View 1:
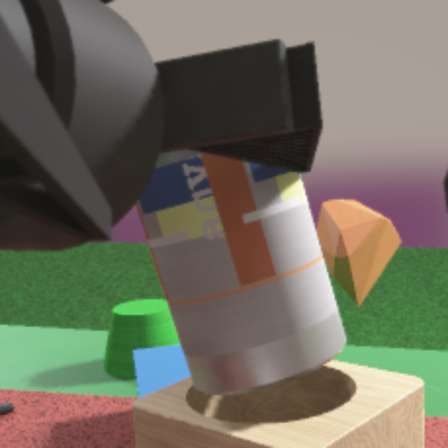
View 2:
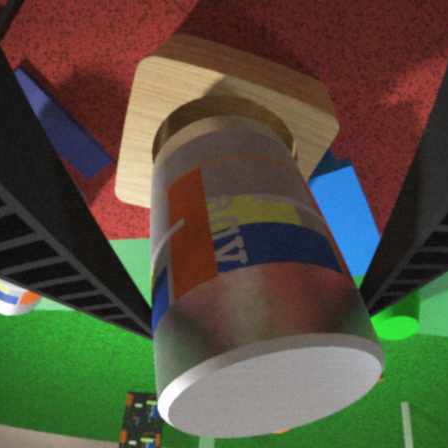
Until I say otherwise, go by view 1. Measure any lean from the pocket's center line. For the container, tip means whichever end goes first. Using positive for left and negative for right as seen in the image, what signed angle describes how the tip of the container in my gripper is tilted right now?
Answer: -13°
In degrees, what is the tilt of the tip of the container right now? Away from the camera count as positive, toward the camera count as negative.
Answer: -5°
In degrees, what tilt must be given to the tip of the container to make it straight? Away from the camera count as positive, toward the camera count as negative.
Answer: +5°
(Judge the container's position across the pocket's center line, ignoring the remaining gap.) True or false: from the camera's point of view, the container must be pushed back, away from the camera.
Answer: False
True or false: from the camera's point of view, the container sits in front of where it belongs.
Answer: False
